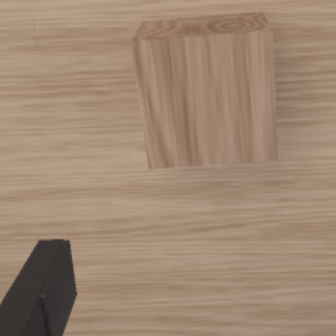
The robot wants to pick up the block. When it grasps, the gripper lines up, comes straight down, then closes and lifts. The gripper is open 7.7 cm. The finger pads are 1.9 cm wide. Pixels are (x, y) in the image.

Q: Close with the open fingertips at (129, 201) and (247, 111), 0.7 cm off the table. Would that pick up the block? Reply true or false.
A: false
